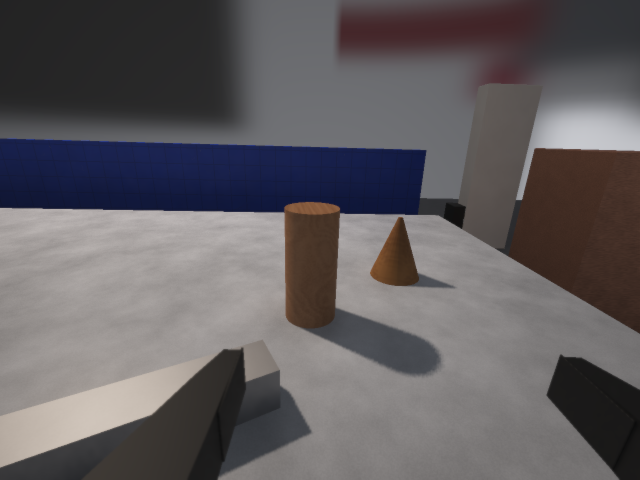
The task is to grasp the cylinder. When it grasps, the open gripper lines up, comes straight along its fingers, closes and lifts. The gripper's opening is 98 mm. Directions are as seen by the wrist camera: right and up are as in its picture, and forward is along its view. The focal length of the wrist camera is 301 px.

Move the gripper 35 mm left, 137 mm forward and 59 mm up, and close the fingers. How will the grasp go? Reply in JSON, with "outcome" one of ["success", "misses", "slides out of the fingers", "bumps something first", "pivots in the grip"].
{"outcome": "success"}
